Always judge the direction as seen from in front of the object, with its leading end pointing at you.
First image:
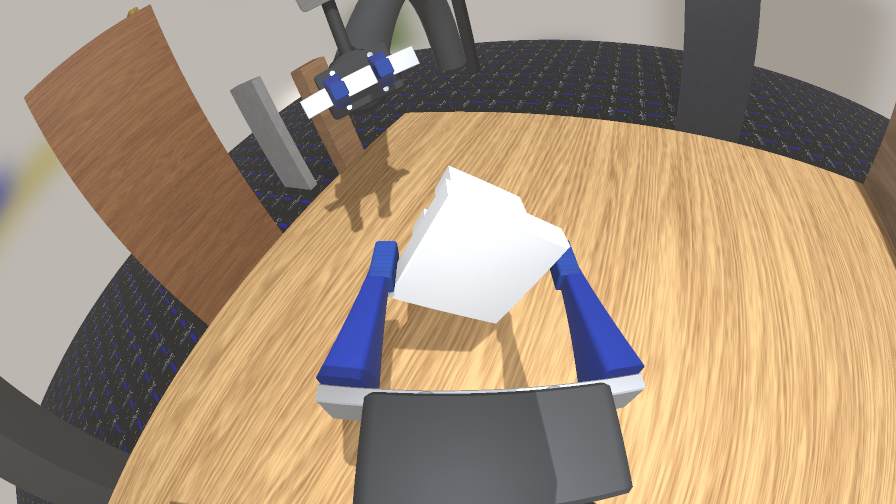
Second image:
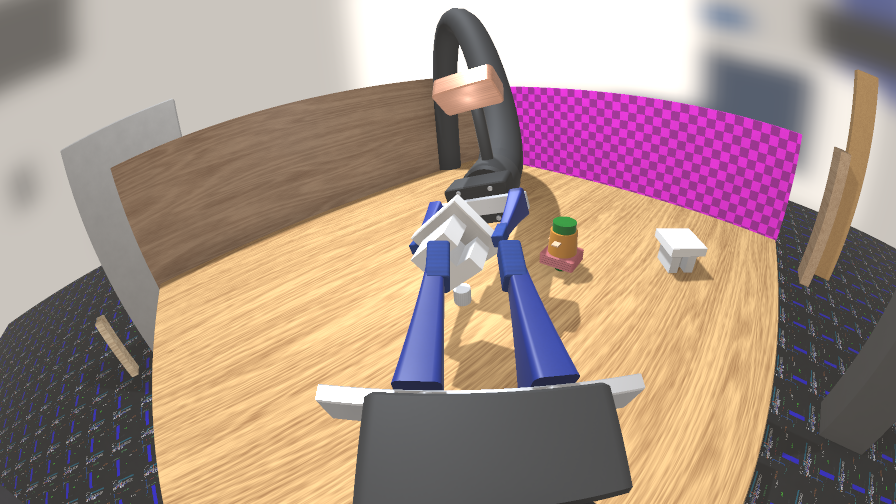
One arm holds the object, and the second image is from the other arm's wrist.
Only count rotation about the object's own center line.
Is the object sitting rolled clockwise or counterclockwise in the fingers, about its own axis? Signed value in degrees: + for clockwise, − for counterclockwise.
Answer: -28

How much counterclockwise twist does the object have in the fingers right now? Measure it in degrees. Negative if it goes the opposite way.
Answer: 28

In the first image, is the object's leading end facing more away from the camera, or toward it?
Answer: away

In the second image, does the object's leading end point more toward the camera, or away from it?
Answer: toward
